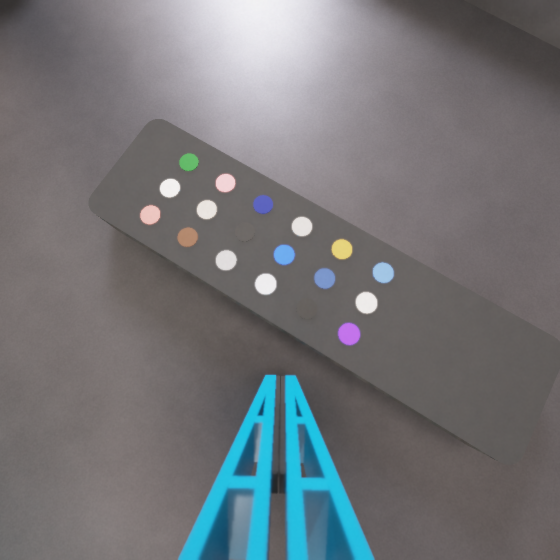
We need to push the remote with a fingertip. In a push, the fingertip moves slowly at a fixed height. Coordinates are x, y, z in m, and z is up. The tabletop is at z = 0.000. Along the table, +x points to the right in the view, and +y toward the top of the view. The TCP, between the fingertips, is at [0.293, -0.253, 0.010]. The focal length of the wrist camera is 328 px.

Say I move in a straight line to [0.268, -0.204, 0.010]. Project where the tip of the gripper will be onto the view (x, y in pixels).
[213, 245]

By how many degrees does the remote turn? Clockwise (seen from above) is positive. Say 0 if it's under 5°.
11
